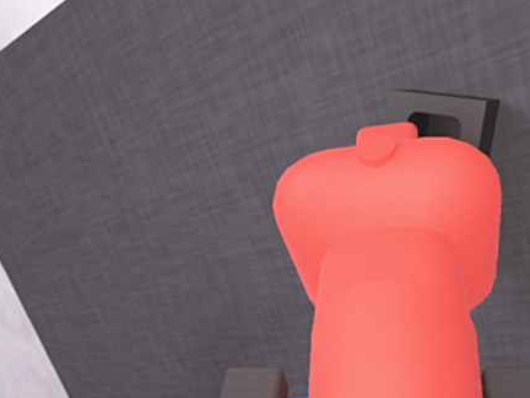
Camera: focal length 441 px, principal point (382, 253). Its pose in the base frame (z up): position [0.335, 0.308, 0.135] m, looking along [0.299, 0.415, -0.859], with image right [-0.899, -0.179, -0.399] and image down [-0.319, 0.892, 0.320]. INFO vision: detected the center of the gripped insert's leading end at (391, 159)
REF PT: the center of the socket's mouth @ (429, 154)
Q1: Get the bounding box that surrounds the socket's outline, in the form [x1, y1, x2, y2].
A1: [400, 110, 462, 197]
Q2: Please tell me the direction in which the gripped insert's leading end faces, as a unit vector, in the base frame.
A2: [0.44, -0.37, -0.82]
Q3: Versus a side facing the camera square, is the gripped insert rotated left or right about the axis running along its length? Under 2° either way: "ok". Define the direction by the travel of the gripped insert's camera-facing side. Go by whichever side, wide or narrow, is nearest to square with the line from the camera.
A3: Left
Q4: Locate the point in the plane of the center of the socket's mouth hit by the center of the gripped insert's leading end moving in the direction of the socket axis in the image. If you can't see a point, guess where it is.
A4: (411, 152)
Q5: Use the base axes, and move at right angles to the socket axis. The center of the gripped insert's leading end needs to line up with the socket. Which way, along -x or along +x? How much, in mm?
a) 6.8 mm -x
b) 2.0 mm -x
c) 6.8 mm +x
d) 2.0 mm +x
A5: a
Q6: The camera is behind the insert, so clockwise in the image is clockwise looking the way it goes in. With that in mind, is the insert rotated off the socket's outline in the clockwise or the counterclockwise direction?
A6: It's rotated off in the counterclockwise direction.
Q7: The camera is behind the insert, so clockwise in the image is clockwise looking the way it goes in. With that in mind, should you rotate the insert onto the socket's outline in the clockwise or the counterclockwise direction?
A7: Rotate it in the clockwise direction.
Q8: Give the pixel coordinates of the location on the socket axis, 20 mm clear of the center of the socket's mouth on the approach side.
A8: (409, 162)
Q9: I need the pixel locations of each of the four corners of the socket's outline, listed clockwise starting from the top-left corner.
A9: (408, 110), (462, 117), (450, 197), (400, 187)
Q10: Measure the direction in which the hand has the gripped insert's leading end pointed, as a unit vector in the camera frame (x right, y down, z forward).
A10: [0.00, -0.73, 0.68]
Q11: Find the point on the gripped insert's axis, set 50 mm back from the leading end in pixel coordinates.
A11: (394, 282)
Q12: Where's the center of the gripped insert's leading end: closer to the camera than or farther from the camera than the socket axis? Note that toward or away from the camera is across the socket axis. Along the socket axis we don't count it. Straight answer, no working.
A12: Farther
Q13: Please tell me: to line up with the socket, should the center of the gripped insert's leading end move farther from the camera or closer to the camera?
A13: Closer
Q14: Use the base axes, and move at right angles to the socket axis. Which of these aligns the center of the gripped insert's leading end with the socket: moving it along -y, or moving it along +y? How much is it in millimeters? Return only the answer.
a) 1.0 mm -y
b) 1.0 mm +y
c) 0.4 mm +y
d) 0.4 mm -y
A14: a
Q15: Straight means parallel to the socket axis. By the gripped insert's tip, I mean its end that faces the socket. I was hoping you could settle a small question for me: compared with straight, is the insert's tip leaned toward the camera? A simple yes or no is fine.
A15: No
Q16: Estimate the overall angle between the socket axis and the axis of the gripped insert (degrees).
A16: 35°
